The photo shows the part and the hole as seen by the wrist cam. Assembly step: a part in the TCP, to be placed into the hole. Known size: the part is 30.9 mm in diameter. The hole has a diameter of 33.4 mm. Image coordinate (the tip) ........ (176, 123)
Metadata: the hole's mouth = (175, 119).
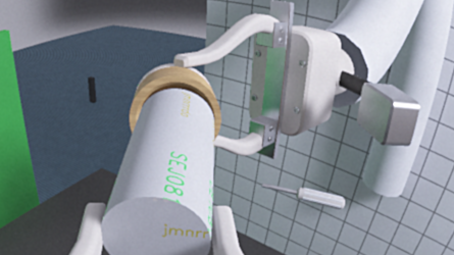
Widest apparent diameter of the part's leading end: 75 px
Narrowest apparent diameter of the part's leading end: 65 px
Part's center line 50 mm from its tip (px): (162, 200)
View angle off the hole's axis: 18°
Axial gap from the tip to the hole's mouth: 21.7 mm
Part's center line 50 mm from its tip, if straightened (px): (179, 177)
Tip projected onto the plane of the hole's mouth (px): (175, 108)
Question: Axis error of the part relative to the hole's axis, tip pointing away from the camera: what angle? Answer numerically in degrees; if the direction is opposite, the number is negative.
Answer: -9
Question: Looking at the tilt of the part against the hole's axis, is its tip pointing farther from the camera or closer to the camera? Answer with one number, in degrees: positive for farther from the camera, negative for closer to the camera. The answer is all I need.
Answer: -9
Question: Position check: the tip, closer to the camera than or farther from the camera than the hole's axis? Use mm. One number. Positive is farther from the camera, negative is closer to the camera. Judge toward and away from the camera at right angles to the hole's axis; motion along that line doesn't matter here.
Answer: -5.6
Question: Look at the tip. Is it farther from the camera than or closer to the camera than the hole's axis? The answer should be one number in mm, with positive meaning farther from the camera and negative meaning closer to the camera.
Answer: -5.6
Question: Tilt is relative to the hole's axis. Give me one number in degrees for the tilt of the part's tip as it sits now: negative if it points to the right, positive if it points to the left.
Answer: -7°
